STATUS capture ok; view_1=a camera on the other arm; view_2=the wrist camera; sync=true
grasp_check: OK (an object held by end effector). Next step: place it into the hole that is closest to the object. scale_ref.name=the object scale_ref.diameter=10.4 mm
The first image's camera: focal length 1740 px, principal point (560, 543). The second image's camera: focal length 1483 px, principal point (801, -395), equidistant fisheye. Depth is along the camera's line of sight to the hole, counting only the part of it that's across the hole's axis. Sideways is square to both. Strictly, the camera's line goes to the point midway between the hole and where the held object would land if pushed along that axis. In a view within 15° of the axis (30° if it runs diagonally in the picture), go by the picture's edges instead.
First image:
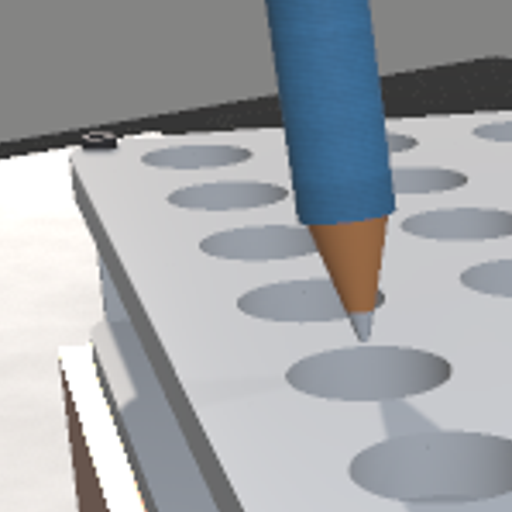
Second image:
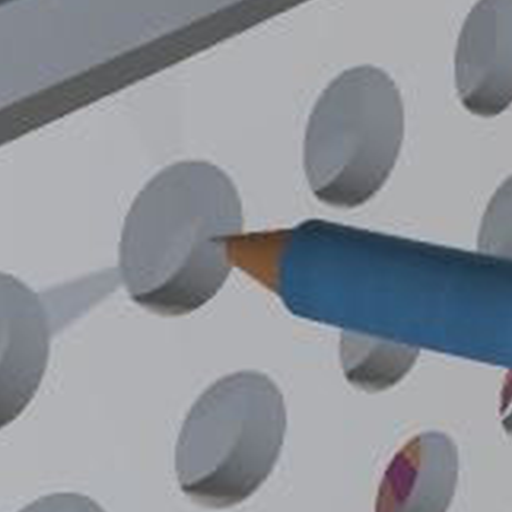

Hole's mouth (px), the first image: (369, 372)
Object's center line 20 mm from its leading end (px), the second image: (361, 280)
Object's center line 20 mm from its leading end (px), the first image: (338, 152)
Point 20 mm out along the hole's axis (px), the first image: (360, 187)
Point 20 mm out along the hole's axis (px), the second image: (316, 299)
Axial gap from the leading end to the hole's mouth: 0.0031 m
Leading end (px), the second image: (211, 242)
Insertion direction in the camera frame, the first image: [0.00, 0.91, 0.42]
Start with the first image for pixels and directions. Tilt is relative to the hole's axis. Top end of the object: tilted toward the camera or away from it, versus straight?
Away
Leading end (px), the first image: (364, 341)
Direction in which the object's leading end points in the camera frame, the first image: [0.10, 0.94, 0.33]
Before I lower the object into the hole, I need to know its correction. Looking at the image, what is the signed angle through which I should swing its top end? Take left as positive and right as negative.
-5°
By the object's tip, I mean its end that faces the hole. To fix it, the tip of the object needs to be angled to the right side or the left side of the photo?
It needs to be angled to the left side.
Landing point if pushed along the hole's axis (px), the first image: (365, 368)
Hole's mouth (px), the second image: (183, 239)
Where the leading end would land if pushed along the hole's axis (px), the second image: (192, 233)
